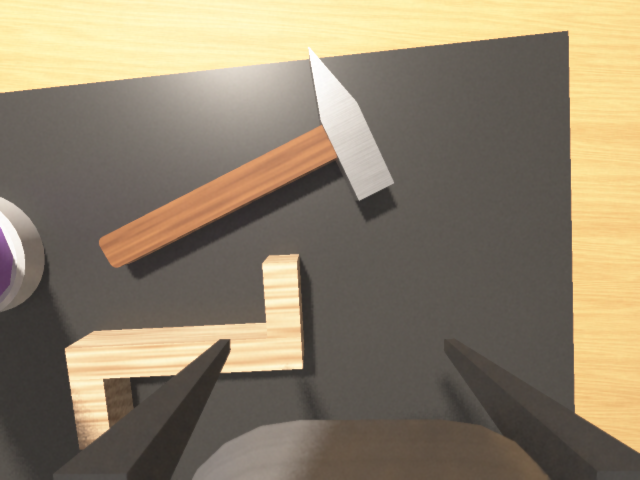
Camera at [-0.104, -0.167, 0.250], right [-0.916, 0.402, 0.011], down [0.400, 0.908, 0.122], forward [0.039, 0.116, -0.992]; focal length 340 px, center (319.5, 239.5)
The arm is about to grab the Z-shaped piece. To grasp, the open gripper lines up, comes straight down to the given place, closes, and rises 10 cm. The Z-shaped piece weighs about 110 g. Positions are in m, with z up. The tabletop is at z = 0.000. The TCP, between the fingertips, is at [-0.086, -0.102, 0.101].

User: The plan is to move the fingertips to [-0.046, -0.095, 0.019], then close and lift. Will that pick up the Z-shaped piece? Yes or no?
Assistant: Yes
